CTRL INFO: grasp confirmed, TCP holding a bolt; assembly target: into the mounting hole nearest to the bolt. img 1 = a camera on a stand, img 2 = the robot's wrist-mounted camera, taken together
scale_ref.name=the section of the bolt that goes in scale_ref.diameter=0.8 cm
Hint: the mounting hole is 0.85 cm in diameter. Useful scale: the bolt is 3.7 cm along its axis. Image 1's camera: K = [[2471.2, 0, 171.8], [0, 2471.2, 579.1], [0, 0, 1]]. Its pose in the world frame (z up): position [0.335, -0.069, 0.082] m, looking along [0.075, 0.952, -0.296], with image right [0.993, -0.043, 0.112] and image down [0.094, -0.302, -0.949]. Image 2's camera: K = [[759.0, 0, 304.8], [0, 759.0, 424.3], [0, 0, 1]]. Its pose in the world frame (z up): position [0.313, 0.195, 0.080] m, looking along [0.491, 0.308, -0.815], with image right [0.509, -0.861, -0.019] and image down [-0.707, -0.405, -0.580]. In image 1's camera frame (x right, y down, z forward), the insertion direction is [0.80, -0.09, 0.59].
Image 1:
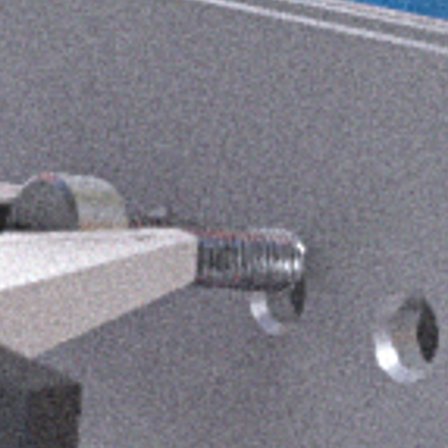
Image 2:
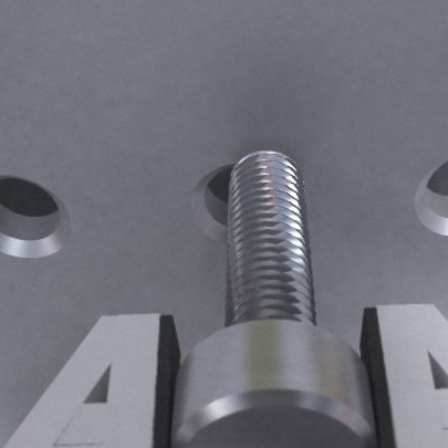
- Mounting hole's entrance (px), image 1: (276,290)
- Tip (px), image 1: (285,261)
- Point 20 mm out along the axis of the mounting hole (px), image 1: (147,293)
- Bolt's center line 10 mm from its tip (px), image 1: (222,255)
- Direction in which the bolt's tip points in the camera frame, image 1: [0.79, -0.01, 0.61]
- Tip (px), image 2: (266,183)
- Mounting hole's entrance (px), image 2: (242,207)
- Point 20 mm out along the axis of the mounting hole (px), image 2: (244,343)
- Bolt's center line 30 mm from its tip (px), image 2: (272,393)
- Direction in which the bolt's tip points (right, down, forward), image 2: [-0.05, -0.76, 0.65]
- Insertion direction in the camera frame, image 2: [-0.05, -0.81, 0.58]
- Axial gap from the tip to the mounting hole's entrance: 1.6 mm
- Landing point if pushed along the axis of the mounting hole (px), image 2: (266,173)
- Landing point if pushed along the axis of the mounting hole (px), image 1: (295,261)
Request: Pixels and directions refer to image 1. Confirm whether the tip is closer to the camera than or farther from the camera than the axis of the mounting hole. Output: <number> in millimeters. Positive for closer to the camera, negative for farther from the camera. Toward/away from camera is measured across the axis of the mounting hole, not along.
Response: 3.7
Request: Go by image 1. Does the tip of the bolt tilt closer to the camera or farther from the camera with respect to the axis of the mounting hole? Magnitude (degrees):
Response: Farther, 1°
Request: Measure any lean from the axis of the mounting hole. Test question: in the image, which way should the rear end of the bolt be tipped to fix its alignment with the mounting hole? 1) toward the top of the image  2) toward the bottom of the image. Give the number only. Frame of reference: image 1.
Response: 2
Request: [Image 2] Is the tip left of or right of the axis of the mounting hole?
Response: Right
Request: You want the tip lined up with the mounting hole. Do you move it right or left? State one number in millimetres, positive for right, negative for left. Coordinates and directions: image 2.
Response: -2.6
